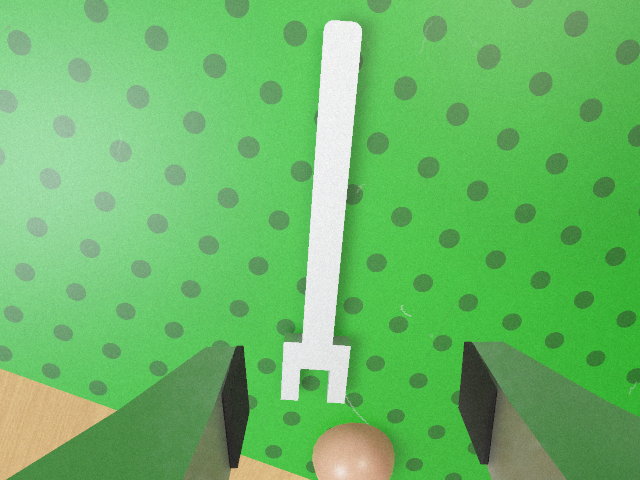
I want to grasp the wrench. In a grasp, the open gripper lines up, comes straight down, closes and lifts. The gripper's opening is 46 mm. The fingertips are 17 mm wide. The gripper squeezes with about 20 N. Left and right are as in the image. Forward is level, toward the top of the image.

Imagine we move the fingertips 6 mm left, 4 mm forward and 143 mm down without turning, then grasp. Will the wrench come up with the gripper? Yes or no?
Yes

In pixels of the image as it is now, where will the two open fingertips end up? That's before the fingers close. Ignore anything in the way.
[278, 193] and [371, 191]

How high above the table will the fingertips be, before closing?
7 mm
